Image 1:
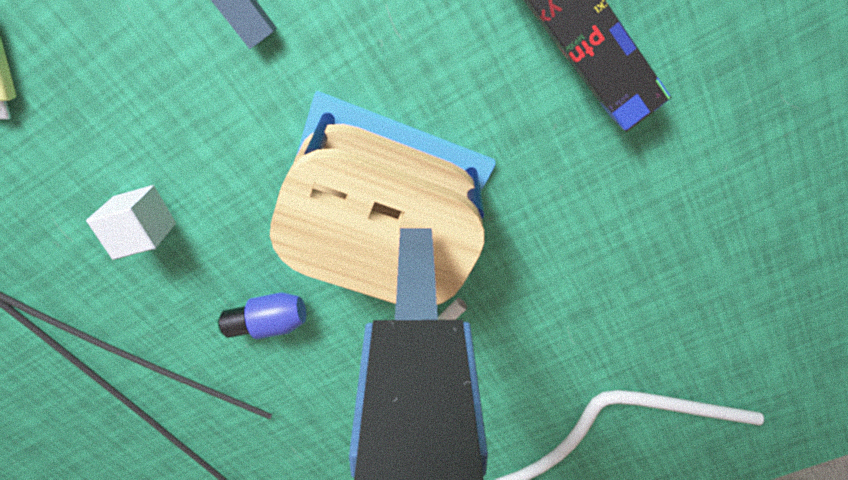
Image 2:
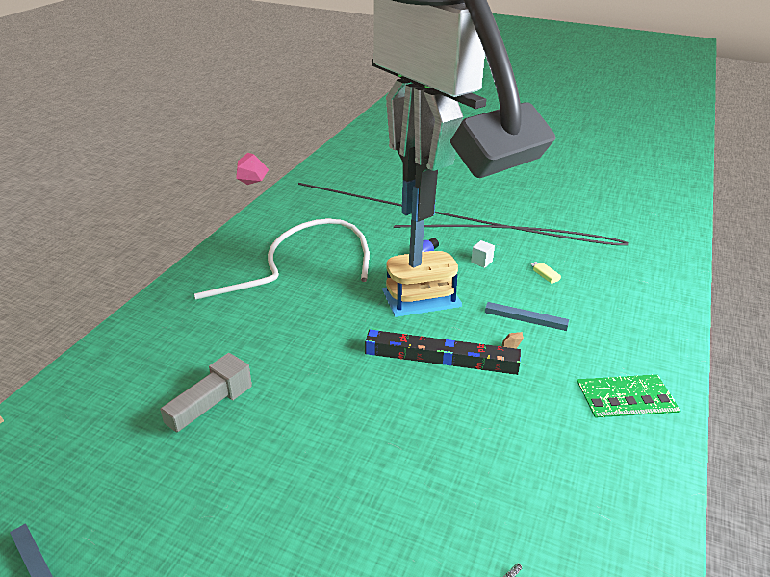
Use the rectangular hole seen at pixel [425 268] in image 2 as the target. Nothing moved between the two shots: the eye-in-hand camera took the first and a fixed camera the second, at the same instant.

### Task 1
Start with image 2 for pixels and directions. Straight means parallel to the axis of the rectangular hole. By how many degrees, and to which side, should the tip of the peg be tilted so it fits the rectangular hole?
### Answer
2° to the right
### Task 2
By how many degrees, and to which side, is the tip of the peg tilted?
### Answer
2° to the left
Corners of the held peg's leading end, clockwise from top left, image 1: [399, 228], [432, 227], [431, 246], [400, 247]
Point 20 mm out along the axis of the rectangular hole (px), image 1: [380, 252]
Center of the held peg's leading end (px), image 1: [415, 237]
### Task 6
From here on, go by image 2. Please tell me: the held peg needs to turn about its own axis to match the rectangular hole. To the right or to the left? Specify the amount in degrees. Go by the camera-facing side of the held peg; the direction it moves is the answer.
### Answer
Left, 22°
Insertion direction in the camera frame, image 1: [0.01, -0.56, 0.83]
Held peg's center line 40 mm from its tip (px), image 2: [417, 228]
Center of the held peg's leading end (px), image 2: [414, 264]
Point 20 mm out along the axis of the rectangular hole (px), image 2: [426, 250]
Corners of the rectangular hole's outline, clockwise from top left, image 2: [419, 267], [429, 266], [431, 269], [421, 271]
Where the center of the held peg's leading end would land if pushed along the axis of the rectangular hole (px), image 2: [414, 270]
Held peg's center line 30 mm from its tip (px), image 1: [416, 294]
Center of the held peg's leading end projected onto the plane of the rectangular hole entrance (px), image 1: [416, 227]
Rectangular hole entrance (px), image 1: [386, 215]
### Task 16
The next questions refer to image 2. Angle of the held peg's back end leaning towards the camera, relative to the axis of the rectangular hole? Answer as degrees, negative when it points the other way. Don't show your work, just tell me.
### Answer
5
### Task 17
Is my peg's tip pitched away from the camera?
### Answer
Yes.
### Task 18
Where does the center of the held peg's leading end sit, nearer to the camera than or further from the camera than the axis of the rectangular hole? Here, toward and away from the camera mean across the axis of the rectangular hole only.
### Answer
Nearer
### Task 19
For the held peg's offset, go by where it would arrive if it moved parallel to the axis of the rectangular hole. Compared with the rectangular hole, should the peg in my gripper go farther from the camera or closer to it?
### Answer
It should go farther from the camera.
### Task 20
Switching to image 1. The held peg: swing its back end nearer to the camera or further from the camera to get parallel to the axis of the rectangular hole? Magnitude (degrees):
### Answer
Further, 5°
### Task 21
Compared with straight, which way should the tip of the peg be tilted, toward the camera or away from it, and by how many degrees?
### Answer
Toward the camera, 5°
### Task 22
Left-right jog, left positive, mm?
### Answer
9.8 mm
